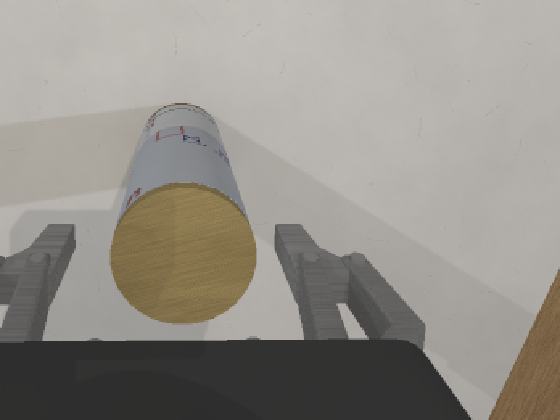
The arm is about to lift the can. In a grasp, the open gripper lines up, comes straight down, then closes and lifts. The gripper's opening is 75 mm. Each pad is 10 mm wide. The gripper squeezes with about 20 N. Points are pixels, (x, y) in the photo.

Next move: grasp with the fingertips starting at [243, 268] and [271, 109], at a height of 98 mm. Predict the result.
A finger catches its edge, and pushes it aside.
